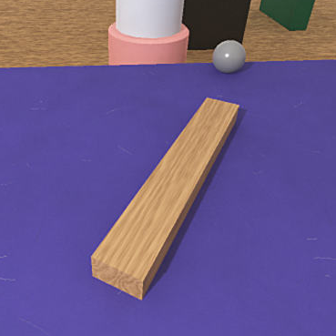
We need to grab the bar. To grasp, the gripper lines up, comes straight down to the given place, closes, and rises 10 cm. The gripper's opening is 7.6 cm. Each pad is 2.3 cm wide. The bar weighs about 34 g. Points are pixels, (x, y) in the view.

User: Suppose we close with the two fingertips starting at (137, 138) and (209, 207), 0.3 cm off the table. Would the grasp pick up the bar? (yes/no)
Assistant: yes
